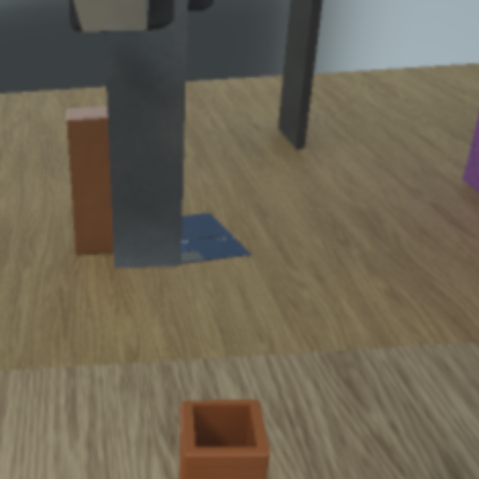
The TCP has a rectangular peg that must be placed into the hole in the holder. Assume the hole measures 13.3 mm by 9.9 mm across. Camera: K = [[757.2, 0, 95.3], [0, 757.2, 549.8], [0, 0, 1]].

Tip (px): (147, 248)
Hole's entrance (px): (223, 425)
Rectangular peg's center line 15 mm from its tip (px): (146, 137)
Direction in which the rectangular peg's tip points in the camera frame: [0.06, 0.66, 0.74]
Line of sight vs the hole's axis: 58°
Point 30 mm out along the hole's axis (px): (236, 244)
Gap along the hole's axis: 29.6 mm
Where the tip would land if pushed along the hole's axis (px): (148, 424)
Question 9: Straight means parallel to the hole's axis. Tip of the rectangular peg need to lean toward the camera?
Yes
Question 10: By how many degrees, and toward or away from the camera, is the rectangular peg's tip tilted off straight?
7 degrees, away from the camera.
